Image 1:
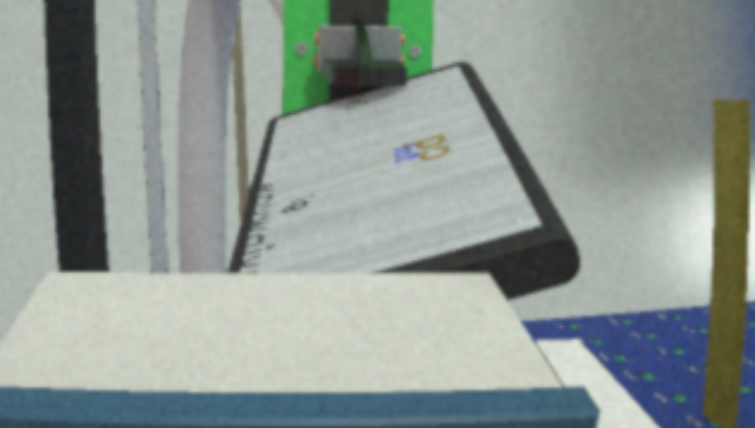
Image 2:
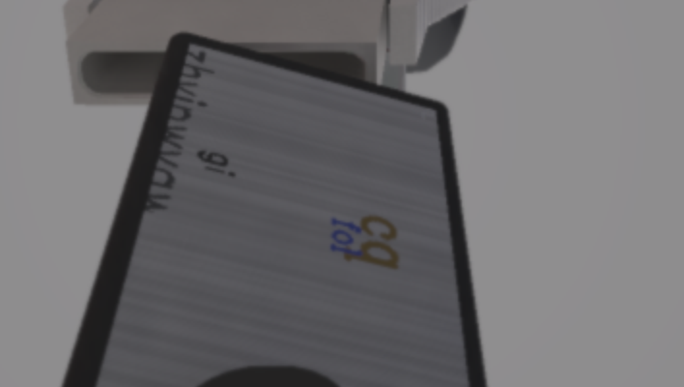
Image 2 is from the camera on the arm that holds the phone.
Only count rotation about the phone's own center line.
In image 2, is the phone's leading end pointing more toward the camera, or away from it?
Away
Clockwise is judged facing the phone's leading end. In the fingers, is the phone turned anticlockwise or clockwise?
Anticlockwise
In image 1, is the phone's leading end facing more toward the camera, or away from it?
Toward
